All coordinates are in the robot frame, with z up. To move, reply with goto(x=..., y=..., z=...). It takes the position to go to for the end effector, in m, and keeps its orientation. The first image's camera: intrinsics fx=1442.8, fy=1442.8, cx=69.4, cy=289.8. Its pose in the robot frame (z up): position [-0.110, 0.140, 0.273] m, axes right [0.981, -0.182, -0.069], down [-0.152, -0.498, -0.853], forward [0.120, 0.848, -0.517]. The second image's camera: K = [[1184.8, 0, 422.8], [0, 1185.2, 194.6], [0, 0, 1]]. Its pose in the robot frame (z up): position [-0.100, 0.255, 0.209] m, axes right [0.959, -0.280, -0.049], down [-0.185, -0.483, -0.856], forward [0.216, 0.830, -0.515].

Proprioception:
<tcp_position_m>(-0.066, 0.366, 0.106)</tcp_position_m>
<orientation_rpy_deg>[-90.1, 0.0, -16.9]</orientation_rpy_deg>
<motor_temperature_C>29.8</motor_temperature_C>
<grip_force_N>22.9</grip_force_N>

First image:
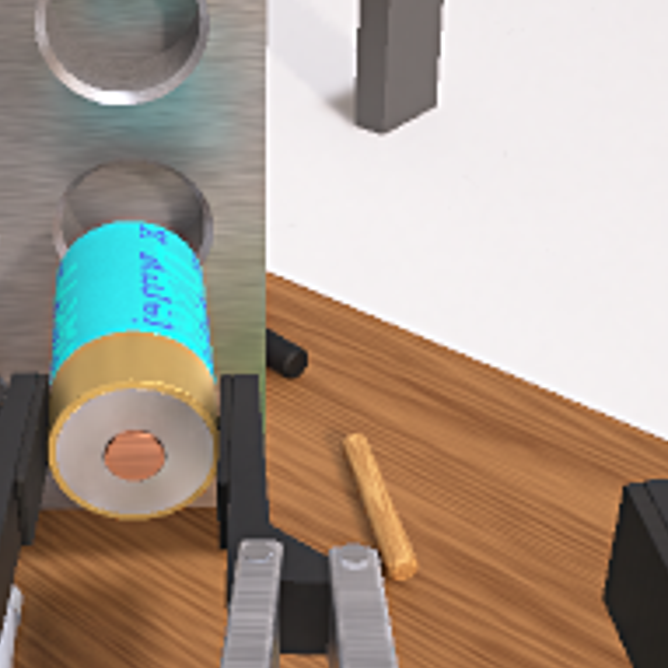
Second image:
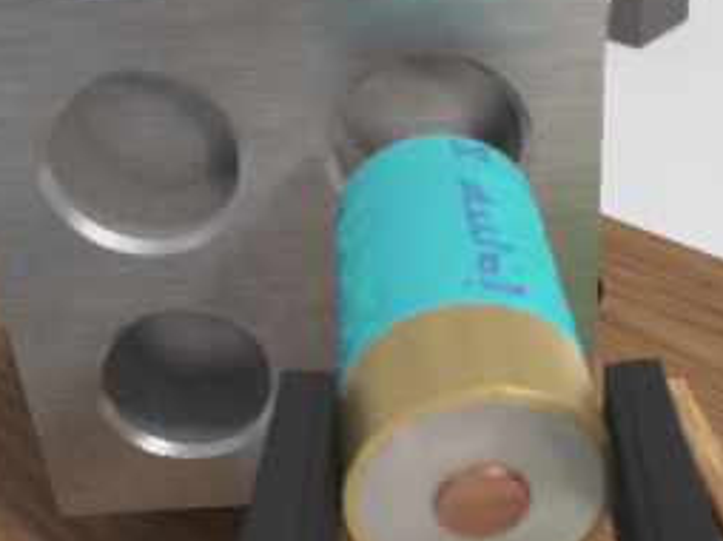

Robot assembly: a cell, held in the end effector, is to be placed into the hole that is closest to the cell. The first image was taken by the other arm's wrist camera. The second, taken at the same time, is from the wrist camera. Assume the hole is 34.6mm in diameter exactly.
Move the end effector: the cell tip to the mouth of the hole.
goto(x=-0.059, y=0.392, z=0.105)
